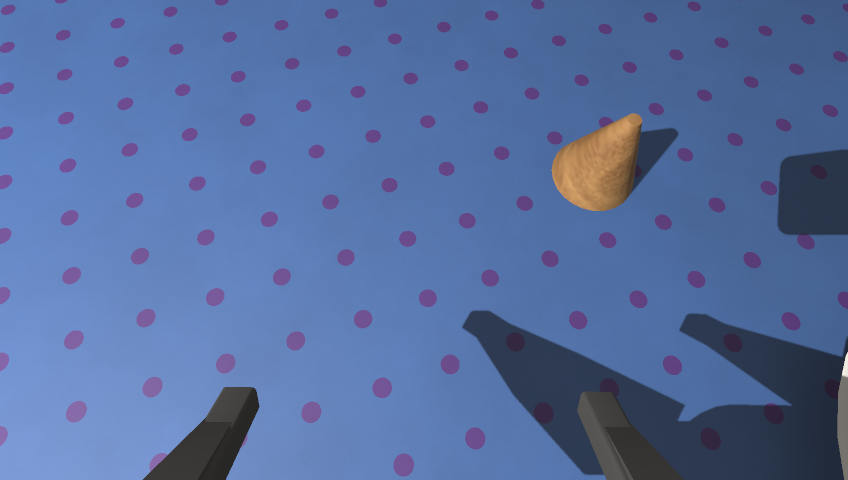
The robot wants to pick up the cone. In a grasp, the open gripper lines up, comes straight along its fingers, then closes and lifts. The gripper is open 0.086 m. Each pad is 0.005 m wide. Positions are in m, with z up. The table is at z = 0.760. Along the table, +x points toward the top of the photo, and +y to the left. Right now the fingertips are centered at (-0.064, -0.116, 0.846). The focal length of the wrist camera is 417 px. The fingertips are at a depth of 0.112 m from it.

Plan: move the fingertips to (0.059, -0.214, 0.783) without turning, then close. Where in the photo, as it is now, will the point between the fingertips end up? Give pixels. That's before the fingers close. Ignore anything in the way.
(609, 144)

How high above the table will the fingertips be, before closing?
0.023 m

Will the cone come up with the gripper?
Yes
